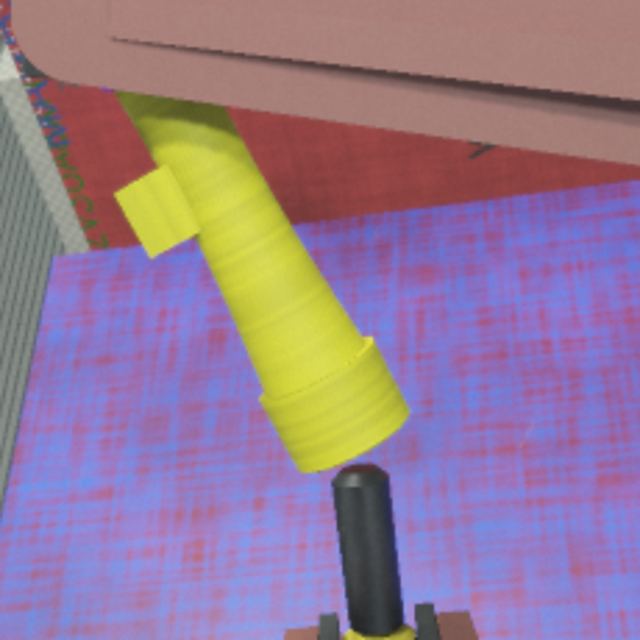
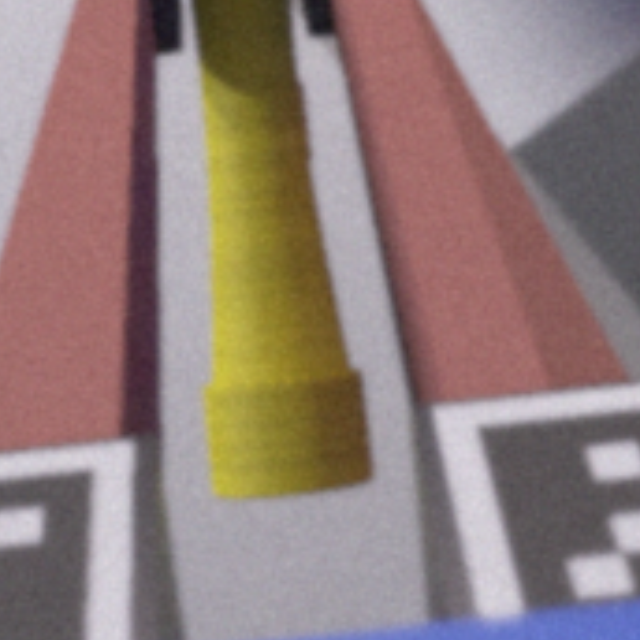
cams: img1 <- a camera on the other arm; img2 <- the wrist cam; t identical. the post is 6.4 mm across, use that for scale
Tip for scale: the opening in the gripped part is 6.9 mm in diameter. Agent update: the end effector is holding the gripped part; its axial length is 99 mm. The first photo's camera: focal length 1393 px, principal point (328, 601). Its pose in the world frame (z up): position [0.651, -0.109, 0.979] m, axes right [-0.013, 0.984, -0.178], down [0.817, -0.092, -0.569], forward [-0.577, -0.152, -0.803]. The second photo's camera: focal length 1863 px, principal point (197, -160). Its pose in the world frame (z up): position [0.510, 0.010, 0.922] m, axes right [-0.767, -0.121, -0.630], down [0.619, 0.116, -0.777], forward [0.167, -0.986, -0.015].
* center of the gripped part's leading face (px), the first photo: (354, 441)
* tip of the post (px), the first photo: (359, 468)
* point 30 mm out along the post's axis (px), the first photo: (326, 185)
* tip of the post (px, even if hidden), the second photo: (477, 551)
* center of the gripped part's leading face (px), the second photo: (294, 487)
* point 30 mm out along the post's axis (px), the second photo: (439, 175)
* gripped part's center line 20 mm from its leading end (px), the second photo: (265, 222)
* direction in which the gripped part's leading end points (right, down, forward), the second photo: [0.10, 0.97, -0.24]
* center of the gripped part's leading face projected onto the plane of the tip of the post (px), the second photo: (303, 569)
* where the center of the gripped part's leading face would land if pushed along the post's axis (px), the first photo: (362, 505)
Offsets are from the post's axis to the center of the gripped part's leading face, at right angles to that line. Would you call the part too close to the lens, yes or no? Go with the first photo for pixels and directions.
Yes
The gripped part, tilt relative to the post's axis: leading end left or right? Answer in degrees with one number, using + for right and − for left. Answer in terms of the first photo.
21
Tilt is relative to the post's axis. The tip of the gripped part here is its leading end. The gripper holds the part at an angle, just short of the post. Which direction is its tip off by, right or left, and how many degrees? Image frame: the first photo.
Right, 21 degrees
